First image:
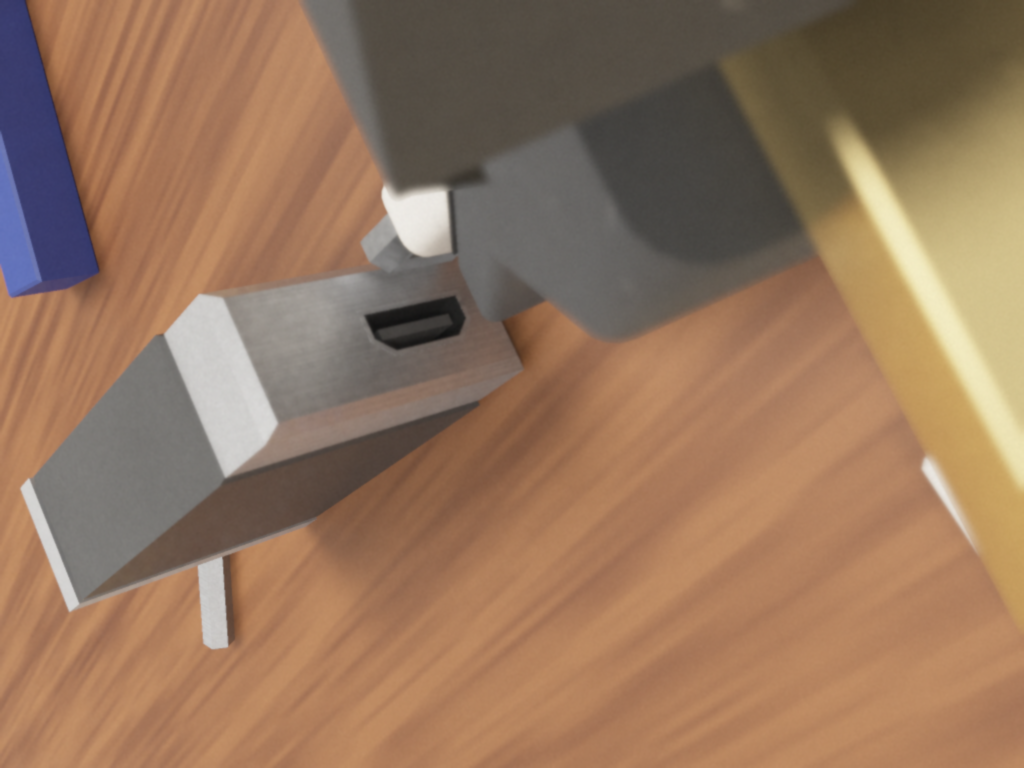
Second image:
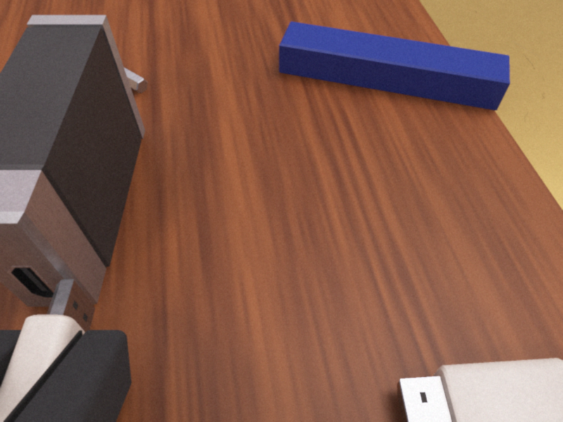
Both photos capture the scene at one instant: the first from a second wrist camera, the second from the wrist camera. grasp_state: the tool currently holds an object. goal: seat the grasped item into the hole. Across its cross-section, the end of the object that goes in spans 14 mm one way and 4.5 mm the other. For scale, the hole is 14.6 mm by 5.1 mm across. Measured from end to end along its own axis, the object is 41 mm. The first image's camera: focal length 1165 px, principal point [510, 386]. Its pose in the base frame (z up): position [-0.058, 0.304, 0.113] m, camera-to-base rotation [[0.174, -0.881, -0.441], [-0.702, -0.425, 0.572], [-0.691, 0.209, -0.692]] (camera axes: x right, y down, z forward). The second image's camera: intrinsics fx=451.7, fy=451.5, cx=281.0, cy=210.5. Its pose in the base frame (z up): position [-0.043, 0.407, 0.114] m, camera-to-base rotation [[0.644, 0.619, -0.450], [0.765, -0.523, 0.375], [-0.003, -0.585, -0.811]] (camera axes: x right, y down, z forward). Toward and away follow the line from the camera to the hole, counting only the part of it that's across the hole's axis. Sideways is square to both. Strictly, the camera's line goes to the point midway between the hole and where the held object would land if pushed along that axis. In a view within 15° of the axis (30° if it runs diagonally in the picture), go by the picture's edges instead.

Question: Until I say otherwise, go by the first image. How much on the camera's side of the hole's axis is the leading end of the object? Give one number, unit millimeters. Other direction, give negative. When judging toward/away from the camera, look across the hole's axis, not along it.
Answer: -5.8

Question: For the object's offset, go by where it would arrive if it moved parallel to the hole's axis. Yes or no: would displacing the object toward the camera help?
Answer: Yes

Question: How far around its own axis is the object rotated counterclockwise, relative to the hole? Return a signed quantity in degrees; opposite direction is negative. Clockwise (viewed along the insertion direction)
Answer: 0

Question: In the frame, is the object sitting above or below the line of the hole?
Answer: Above

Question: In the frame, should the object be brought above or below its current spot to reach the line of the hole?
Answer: Below

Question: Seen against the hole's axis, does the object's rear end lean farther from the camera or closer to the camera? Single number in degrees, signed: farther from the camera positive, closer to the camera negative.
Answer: -1

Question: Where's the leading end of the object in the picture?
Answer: [412, 251]

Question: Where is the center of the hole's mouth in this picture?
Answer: [419, 323]

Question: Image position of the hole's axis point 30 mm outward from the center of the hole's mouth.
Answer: [578, 193]

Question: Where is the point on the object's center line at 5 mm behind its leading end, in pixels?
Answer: [434, 231]

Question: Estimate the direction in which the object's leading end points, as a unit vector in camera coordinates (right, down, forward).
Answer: [-0.56, 0.39, 0.72]

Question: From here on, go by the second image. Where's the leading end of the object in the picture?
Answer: [75, 293]

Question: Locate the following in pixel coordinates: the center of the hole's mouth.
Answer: [33, 283]

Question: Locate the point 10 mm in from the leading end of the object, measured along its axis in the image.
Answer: [62, 336]

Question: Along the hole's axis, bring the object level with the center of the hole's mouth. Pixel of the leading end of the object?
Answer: [77, 288]

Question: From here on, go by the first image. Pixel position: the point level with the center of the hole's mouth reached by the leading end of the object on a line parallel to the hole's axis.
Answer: [407, 256]
